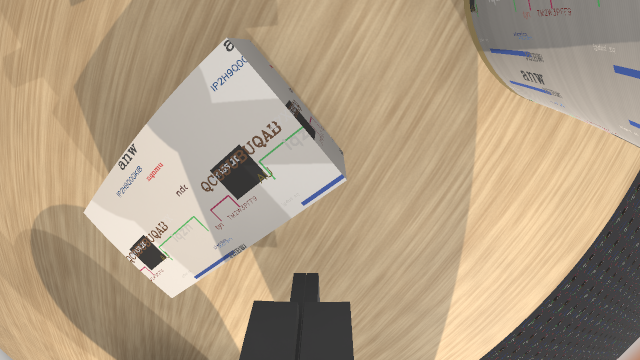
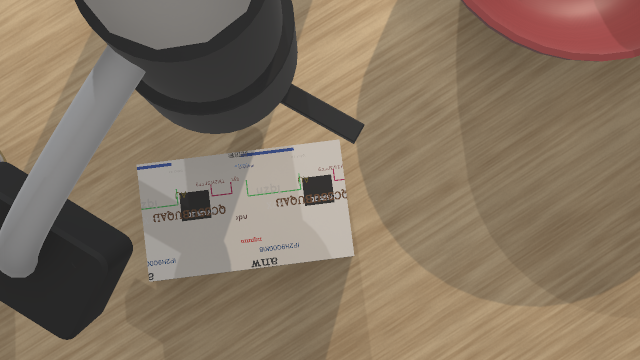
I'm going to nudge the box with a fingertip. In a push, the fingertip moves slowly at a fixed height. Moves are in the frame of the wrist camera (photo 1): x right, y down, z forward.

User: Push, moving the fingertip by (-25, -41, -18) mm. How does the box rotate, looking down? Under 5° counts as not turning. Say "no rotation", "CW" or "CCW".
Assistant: CCW

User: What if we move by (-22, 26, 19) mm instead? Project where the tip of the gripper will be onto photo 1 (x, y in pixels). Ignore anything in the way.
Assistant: (266, 324)
